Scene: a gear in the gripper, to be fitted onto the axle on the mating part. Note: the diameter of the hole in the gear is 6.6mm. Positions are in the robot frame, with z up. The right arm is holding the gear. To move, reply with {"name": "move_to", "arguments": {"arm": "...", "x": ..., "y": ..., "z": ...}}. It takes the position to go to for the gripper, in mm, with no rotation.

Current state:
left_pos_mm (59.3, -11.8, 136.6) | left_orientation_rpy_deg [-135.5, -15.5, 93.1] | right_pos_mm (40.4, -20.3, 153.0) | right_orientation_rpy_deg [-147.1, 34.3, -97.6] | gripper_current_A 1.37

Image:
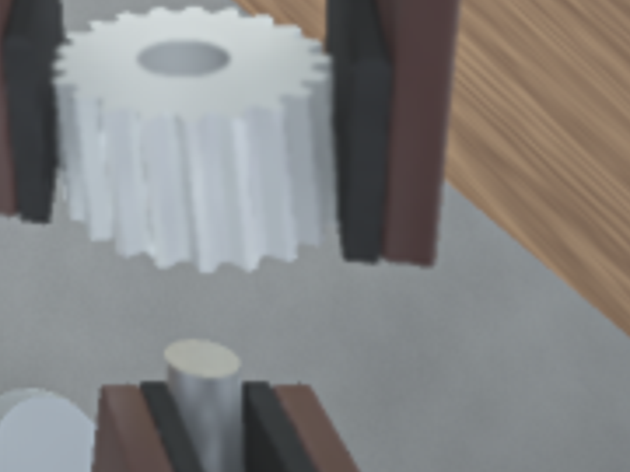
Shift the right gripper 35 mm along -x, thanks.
{"name": "move_to", "arguments": {"arm": "right", "x": 5.4, "y": -20.3, "z": 153.0}}
